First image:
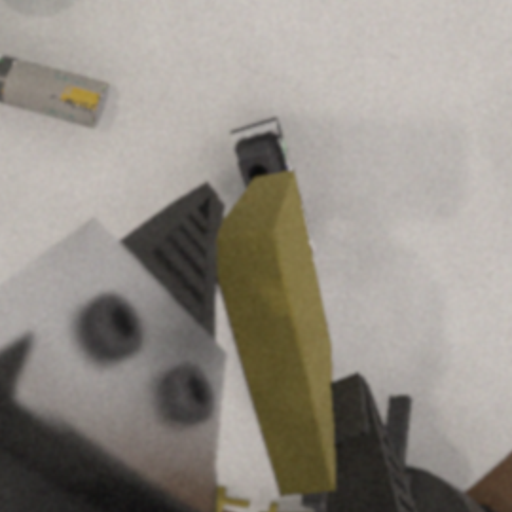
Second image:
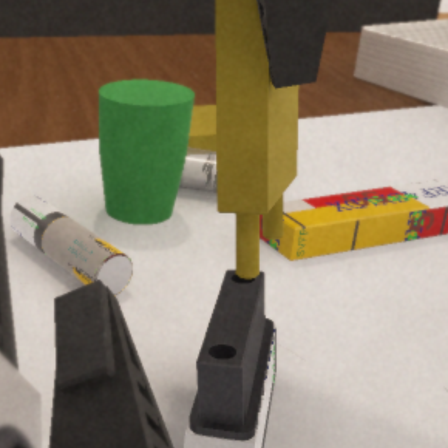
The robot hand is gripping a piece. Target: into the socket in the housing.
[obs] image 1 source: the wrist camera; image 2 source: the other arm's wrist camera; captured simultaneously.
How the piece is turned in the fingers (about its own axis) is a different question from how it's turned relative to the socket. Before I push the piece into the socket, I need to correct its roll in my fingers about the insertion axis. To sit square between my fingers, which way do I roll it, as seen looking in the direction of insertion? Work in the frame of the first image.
Counterclockwise

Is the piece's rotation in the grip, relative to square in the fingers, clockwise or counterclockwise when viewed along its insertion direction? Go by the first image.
Clockwise

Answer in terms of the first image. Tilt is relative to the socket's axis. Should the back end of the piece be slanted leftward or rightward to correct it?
It should be slanted rightward.

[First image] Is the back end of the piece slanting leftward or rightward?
It slants leftward.

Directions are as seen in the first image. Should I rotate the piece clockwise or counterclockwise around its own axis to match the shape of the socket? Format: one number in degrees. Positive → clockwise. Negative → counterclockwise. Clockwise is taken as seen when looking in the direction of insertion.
-3

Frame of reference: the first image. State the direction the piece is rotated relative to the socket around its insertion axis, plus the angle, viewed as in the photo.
clockwise, 3°

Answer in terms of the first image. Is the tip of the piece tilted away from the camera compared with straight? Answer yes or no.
yes

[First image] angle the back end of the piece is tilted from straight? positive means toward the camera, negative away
+11°

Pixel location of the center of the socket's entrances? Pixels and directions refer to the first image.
[274, 226]

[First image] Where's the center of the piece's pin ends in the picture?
[297, 249]

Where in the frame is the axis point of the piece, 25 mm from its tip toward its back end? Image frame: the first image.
[292, 283]

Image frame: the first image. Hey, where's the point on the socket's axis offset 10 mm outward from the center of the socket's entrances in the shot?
[273, 242]

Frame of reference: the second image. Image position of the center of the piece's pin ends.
[261, 255]

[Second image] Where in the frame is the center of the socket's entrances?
[233, 312]

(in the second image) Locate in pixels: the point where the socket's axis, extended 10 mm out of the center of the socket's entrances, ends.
[232, 270]

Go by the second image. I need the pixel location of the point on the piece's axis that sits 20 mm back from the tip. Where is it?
[261, 158]

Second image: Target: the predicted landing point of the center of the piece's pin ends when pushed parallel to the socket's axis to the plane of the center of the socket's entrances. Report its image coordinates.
[262, 317]

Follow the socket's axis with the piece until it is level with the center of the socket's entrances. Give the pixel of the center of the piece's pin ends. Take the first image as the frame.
[297, 224]
